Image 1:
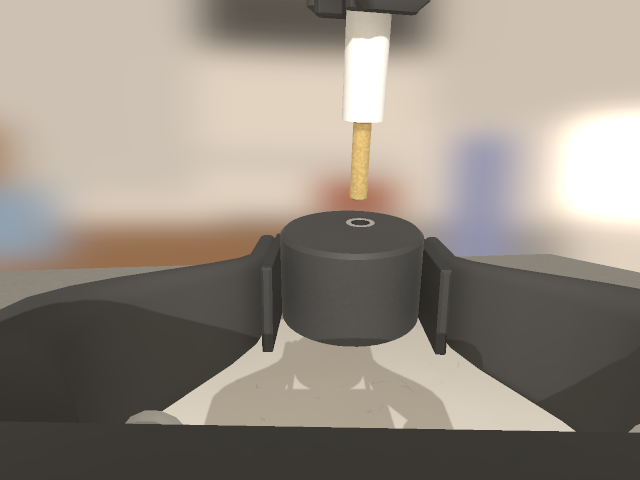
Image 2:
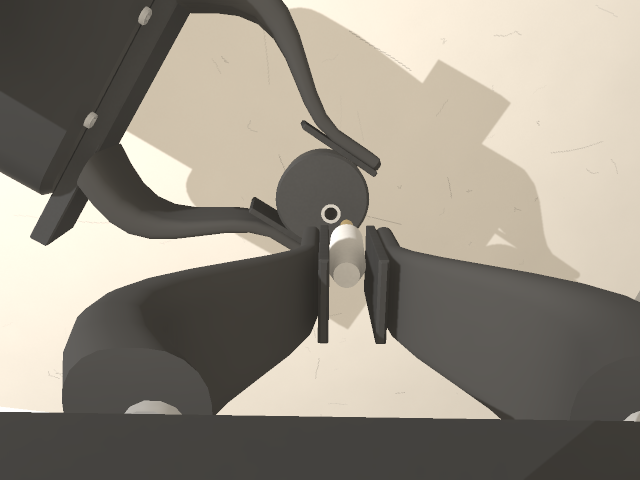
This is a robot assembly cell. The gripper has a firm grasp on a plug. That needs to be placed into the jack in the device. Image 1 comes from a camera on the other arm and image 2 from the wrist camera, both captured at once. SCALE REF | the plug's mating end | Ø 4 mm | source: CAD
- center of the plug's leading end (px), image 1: [357, 199]
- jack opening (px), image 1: [360, 222]
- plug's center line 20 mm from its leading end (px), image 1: [363, 110]
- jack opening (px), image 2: [330, 213]
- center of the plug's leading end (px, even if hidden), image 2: [346, 225]
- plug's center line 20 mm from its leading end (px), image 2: [346, 241]
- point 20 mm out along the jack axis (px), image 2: [331, 227]
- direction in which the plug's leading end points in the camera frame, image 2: [0.05, -0.26, 0.97]
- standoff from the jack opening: 3.7 mm
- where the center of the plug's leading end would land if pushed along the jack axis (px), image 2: [346, 222]
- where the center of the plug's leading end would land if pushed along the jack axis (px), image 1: [357, 215]

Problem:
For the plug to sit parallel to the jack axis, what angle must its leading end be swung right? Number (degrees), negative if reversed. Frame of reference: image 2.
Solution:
-2

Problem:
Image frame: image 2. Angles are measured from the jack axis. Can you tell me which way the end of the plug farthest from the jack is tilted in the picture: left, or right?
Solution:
Left

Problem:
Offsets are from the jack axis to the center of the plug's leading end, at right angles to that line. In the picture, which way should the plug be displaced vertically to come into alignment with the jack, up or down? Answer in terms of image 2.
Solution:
Up

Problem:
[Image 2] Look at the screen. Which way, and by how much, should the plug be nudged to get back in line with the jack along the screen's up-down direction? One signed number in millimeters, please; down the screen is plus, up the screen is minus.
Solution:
-3.0 mm

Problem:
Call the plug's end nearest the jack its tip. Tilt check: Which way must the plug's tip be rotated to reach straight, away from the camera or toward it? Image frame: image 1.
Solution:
The tip must be rotated 2° toward the camera.

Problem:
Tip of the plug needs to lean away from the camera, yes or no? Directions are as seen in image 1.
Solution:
No

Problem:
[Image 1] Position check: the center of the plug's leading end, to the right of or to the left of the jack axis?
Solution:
left

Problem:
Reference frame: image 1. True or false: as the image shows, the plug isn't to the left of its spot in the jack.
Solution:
False
